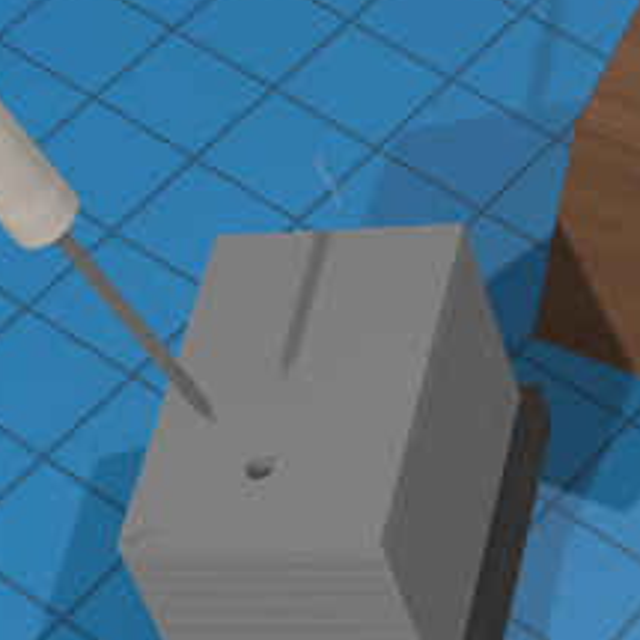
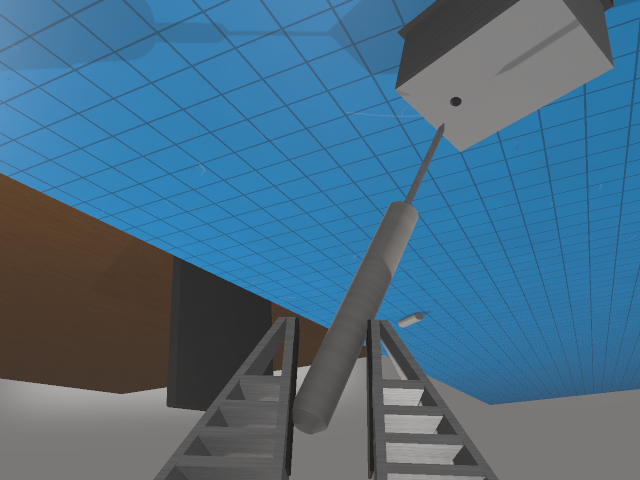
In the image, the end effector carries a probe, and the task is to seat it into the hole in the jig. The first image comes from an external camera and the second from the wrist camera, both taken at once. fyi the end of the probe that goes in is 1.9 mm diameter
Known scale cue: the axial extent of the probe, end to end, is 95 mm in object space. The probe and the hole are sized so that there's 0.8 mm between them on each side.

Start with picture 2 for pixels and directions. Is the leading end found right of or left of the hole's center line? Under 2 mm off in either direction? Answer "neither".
left
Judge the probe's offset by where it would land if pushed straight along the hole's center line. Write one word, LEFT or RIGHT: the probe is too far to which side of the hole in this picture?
LEFT
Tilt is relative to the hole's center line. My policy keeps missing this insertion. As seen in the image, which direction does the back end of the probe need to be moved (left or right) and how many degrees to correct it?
Right, 12 degrees
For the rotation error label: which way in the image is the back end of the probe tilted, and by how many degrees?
Left, 12°
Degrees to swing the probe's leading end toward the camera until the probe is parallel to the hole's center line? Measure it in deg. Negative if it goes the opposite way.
3
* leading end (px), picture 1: [214, 420]
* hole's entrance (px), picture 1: [259, 467]
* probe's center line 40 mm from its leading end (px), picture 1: [29, 198]
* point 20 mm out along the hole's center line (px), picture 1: [207, 345]
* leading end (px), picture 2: [444, 123]
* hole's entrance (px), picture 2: [455, 101]
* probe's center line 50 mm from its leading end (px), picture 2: [384, 252]
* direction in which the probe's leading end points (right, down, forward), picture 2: [0.40, -0.72, 0.57]
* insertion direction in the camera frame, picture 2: [0.21, -0.79, 0.58]
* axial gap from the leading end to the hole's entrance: 10.0 mm
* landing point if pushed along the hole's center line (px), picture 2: [446, 100]
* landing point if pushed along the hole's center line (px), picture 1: [240, 480]
